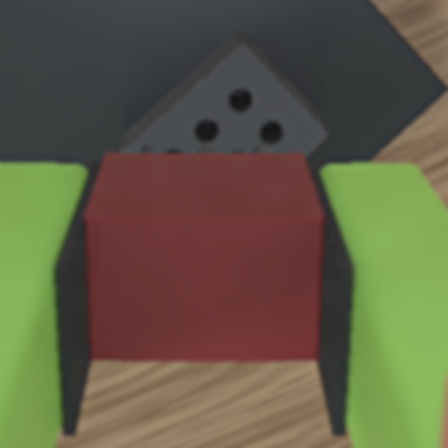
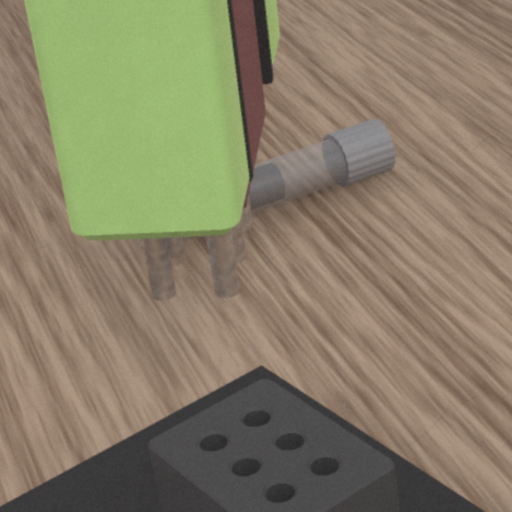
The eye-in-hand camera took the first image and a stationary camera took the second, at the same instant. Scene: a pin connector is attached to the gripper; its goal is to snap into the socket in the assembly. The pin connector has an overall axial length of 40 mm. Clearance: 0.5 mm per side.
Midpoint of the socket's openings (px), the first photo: (223, 147)
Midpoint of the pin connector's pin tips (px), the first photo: (203, 182)
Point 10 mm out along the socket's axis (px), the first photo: (225, 162)
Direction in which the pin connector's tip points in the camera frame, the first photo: [0.00, -0.18, 0.98]
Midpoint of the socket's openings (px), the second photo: (267, 451)
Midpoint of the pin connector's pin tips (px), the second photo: (203, 258)
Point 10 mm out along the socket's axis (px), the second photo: (259, 395)
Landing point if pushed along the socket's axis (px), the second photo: (238, 470)
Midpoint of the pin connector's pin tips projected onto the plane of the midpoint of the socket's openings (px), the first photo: (200, 126)

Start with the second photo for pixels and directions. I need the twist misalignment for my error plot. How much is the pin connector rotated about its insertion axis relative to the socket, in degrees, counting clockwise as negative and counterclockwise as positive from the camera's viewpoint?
-43°

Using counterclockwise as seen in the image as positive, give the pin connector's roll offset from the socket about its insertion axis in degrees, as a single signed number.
-43

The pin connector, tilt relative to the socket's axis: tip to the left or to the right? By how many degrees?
Left, 1°

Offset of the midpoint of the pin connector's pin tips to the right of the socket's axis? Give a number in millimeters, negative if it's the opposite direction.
-4.5

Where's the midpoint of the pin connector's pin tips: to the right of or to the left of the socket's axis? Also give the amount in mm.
Left, 4.5 mm

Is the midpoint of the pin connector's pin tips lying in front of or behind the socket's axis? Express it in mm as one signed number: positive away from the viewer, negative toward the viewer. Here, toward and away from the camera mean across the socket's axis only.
-3.1
